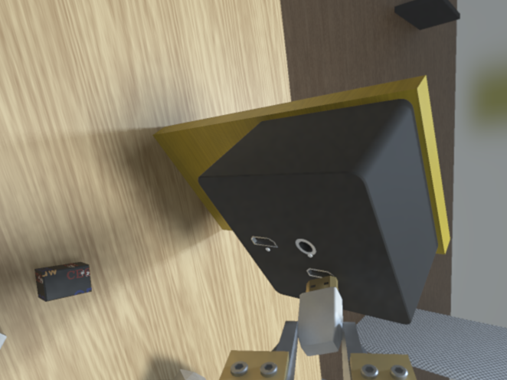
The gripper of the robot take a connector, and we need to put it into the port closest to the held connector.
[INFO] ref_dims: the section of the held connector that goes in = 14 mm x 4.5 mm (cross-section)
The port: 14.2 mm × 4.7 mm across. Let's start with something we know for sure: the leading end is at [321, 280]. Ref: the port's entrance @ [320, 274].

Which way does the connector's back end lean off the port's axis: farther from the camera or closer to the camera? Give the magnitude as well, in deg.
Closer, 19 degrees
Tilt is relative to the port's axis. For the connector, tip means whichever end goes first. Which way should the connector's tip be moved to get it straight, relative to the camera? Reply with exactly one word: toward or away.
toward
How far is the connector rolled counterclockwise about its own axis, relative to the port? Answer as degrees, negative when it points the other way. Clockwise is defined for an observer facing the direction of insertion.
-1
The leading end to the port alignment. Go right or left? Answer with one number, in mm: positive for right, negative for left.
-2.0
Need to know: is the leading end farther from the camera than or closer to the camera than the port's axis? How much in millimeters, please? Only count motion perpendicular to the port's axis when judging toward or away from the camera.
Closer, 1.1 mm
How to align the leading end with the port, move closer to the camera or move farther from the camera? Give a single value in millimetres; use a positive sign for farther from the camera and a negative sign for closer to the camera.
+1.1
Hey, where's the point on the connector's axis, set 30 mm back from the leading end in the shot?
[319, 340]
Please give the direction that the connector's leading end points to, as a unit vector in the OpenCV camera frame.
[0.01, -0.65, 0.76]
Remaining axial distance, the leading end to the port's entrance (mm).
3.3 mm
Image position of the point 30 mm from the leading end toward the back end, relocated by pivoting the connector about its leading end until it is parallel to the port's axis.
[287, 338]
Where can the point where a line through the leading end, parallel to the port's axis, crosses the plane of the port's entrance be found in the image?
[324, 275]
